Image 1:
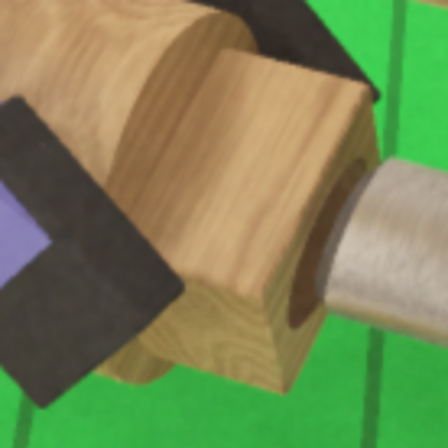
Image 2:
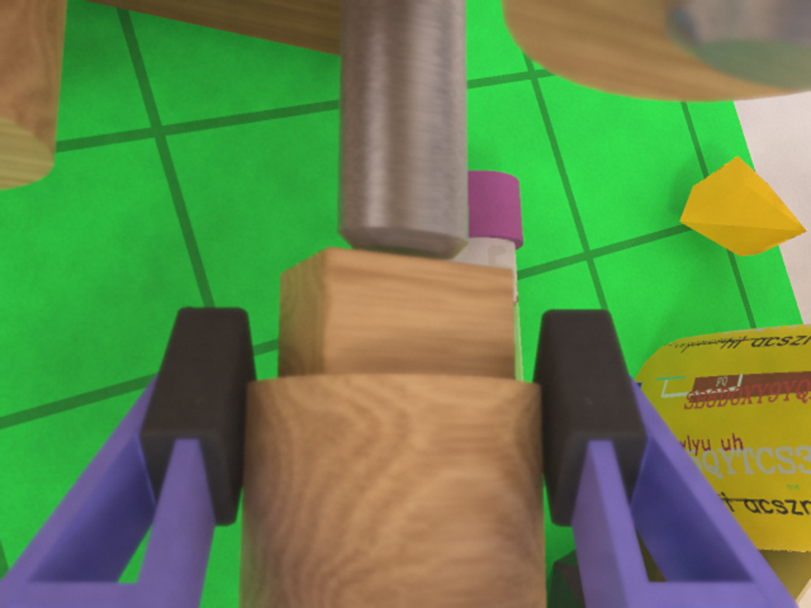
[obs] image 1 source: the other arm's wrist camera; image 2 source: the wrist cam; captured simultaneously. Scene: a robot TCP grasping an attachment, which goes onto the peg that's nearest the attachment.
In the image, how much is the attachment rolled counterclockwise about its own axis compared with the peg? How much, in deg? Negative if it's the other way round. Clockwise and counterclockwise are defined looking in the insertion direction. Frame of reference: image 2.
-1.9
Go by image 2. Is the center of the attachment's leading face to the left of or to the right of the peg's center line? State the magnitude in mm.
Left, 1.1 mm
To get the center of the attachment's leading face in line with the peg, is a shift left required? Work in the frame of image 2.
No
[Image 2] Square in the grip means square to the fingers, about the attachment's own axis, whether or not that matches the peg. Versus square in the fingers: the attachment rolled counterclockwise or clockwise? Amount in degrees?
Clockwise, 26.4 degrees
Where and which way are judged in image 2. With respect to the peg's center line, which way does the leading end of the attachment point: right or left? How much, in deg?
0.0 degrees
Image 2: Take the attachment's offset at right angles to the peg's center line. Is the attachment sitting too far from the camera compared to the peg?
Yes
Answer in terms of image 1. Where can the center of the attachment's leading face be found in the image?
(328, 242)
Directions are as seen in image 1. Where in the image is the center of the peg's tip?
(343, 229)
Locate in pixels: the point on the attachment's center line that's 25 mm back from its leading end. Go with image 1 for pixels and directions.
(105, 179)
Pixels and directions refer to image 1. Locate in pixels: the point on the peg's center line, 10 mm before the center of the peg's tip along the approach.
(251, 204)
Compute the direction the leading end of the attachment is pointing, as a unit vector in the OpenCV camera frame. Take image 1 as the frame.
[0.93, 0.29, -0.21]
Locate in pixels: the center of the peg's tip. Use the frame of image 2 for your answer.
(404, 253)
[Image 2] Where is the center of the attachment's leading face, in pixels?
(395, 271)
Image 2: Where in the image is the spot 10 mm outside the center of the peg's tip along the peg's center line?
(403, 326)
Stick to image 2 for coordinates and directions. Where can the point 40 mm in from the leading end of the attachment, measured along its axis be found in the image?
(393, 575)
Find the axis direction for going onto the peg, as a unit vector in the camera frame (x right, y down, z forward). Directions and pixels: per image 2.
[0.00, -0.98, 0.18]
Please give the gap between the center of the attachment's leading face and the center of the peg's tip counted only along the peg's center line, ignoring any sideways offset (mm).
2.0 mm
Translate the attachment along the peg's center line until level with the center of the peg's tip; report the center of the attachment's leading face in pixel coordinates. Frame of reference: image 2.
(395, 257)
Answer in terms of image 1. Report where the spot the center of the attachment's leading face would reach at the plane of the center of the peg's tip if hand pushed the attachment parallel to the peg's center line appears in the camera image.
(346, 247)
